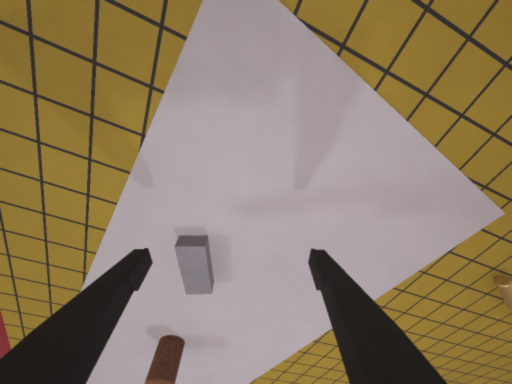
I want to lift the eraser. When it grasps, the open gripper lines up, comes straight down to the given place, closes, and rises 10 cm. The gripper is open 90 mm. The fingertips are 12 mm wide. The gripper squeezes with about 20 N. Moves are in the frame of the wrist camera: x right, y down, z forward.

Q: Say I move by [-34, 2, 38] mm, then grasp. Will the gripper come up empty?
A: No

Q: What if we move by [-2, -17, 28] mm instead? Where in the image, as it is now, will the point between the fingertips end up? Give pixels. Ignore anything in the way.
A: [232, 219]

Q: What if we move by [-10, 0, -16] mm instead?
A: [206, 264]

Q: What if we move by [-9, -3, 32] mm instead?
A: [224, 238]

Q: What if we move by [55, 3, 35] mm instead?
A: [310, 244]

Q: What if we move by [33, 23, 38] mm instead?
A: [280, 270]
